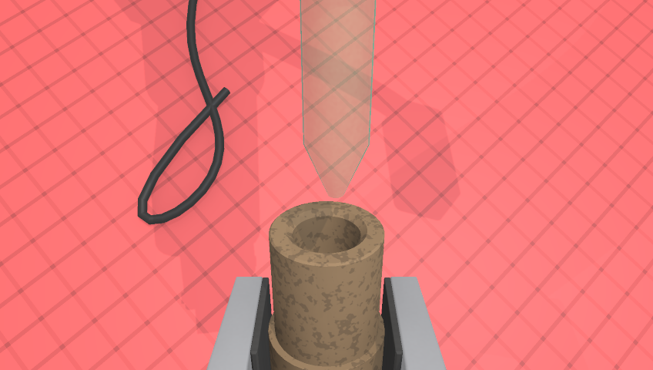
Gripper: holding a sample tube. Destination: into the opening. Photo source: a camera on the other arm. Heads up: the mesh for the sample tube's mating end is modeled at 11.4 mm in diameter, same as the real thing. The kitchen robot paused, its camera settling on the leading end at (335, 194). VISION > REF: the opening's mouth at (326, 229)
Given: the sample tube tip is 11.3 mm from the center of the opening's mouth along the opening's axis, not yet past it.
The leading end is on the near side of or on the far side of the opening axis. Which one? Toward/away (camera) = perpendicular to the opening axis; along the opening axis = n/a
near side
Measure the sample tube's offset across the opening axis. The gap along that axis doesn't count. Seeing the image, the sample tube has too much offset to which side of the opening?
The right
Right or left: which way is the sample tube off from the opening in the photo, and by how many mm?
Right, 1.7 mm
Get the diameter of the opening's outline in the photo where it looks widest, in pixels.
69
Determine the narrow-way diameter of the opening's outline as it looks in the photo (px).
38
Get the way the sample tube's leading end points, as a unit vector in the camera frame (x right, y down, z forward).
[0.00, 0.88, 0.47]
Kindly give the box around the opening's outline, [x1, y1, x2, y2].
[292, 211, 360, 249]
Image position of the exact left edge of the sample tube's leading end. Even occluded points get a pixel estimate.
(327, 194)
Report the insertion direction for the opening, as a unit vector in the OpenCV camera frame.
[0.00, 0.88, 0.47]
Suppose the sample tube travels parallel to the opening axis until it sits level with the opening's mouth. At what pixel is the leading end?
(335, 245)
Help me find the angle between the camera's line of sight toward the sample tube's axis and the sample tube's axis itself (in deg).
61
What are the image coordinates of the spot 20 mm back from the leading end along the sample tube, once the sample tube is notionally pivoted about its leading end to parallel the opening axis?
(336, 86)
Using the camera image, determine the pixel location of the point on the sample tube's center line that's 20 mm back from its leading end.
(336, 86)
